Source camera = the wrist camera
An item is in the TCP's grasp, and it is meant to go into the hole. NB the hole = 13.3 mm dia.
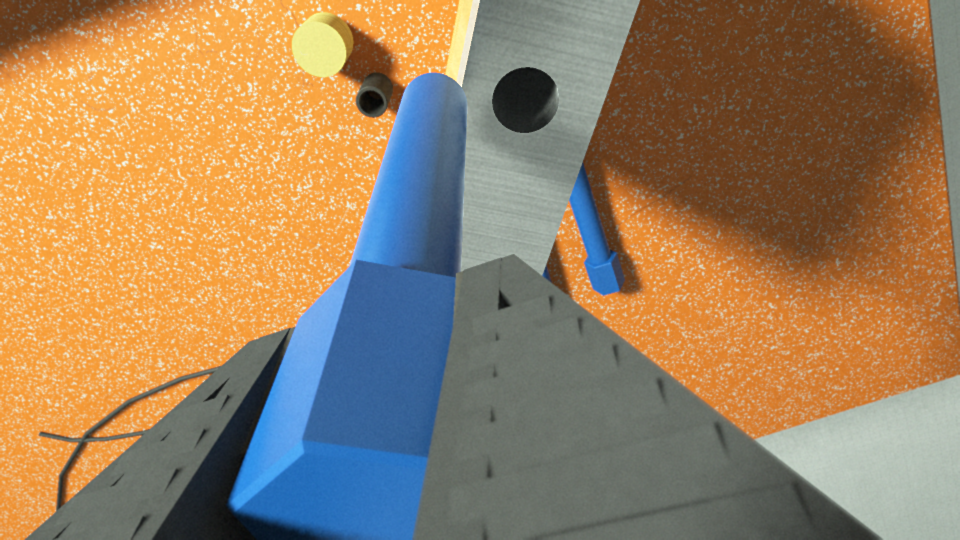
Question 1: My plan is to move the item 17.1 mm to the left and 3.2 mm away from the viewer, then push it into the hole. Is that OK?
Not yet. That move goes the wrong way. Move the item 17.1 mm to the right and 3.2 mm away from the viewer. Then push it straight in.
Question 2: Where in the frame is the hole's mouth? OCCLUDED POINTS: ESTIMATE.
(525,101)
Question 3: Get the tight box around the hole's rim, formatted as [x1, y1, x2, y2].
[492, 67, 559, 132]
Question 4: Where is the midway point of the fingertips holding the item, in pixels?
(398,338)
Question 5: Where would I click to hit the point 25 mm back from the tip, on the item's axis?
(425,161)
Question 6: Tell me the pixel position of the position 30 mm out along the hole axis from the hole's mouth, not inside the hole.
(537,166)
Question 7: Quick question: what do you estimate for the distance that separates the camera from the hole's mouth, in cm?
12.1 cm
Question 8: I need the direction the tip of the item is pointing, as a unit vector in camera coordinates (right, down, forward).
[0.00, -0.57, 0.82]
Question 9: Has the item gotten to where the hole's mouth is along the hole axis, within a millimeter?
No
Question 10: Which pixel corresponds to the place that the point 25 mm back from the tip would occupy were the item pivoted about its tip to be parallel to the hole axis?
(424,161)
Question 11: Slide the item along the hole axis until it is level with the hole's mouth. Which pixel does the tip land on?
(438,86)
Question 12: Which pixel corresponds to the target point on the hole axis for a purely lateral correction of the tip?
(529,119)
